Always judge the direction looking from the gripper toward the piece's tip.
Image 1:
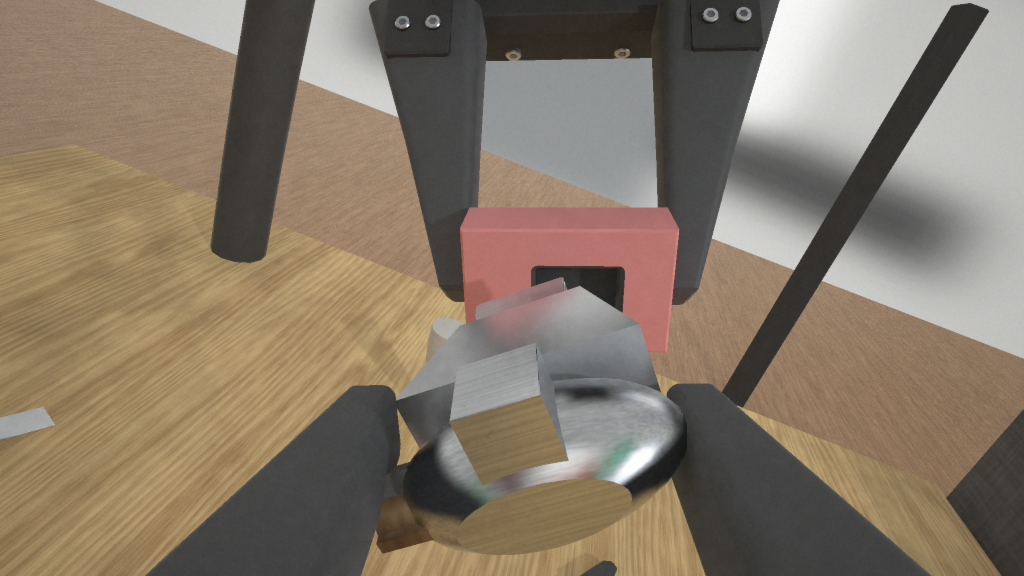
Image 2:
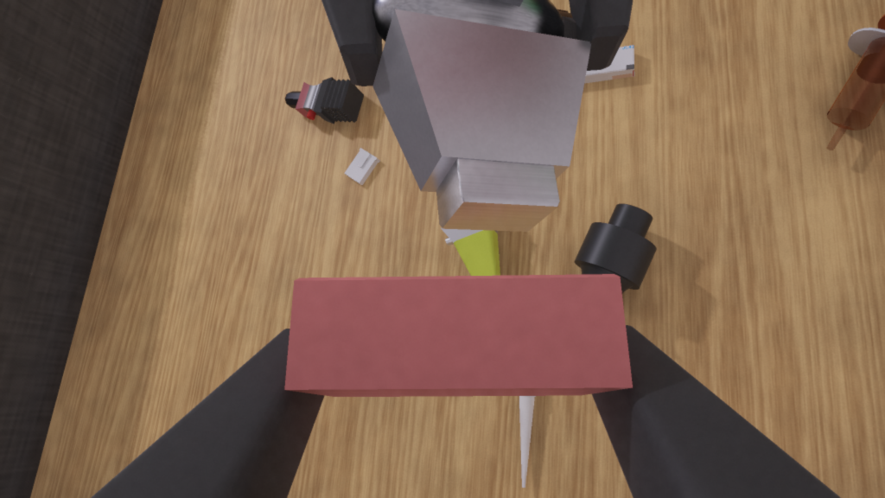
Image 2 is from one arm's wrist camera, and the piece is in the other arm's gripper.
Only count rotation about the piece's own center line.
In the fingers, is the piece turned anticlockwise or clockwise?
Anticlockwise
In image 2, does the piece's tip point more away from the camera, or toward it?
Toward
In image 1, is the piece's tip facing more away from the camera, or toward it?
Away
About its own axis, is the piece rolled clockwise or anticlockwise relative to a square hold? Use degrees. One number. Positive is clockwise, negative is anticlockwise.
-19
